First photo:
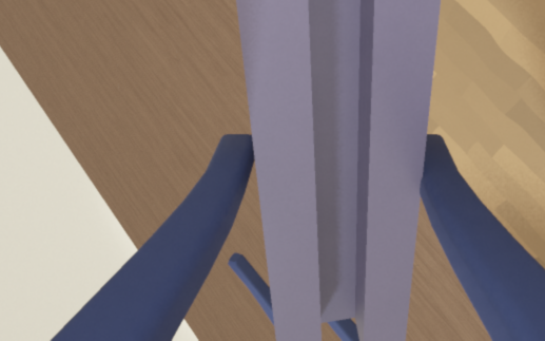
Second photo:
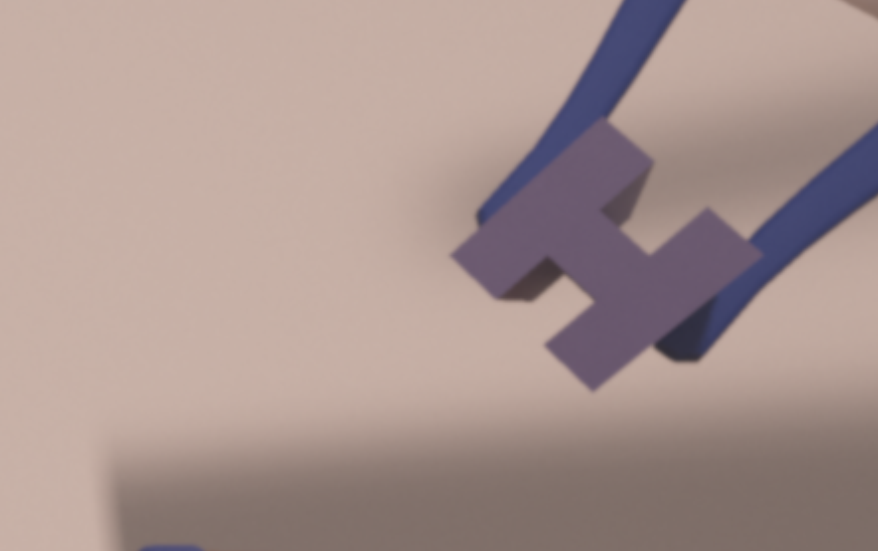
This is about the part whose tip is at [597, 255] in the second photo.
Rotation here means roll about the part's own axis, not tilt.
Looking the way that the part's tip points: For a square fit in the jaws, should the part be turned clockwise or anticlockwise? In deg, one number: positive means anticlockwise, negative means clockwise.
-9
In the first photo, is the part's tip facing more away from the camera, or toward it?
Away
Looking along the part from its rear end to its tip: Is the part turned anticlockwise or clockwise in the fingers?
Anticlockwise
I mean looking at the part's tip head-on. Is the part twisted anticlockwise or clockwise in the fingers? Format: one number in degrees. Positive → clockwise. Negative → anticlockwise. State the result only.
+9
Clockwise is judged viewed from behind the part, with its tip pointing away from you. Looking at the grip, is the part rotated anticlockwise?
Yes
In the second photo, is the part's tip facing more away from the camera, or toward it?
Toward
